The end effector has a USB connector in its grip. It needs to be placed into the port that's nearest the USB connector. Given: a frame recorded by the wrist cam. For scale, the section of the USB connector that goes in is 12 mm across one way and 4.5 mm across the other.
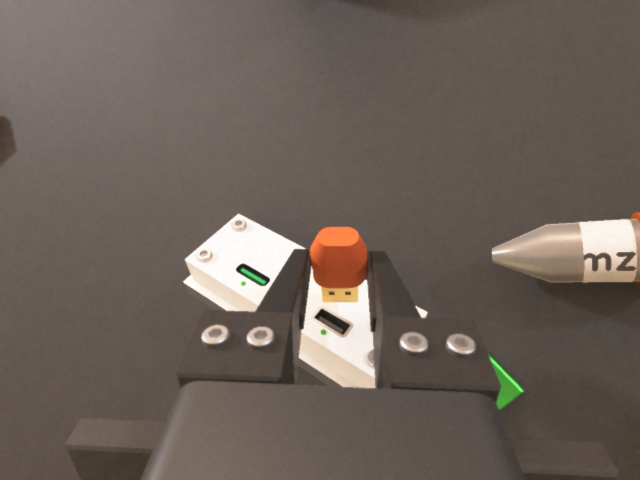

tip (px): (340, 297)
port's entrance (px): (332, 321)
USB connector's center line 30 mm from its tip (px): (338, 237)
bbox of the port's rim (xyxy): [313, 308, 350, 335]
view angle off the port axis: 31.9°
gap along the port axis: 0.0090 m
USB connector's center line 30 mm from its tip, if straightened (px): (340, 236)
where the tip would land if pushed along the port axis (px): (340, 312)
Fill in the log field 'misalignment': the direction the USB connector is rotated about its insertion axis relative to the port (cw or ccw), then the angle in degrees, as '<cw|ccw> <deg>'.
ccw 33.3
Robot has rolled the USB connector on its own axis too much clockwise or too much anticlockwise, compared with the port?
anticlockwise
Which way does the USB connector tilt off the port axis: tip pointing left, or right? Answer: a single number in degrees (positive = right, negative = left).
1.4
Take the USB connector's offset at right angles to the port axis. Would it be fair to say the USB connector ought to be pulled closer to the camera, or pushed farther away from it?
pulled
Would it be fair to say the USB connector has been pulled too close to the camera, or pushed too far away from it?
pushed
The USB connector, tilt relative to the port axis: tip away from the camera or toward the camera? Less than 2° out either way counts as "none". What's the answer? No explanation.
none
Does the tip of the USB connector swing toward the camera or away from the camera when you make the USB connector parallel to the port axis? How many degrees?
toward, 0.8°
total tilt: 1.6°
